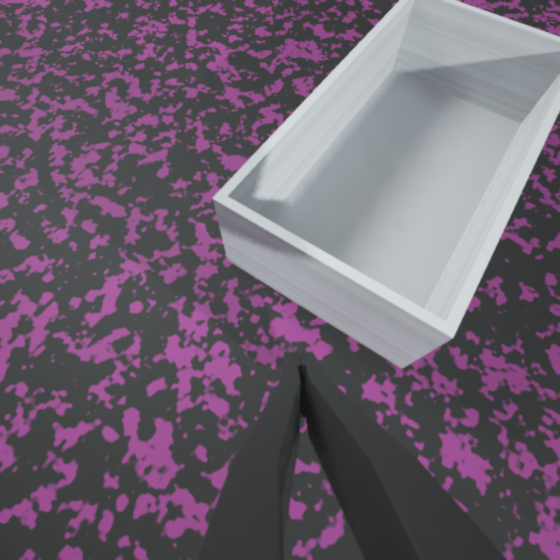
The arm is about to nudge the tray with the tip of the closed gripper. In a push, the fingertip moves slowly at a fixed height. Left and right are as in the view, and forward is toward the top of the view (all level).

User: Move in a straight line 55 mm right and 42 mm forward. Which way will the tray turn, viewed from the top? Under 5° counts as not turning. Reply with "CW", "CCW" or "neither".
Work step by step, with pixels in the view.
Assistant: The push goes from [298, 376] to [417, 281].
In the view, it goes mostly right.
The center of mass is at [403, 163].
The push's line passes below the center of mass.
Pushing right, below the center of mass, turns it counterclockwise.
Answer: CCW

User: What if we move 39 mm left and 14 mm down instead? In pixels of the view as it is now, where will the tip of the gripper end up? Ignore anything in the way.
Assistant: [205, 381]
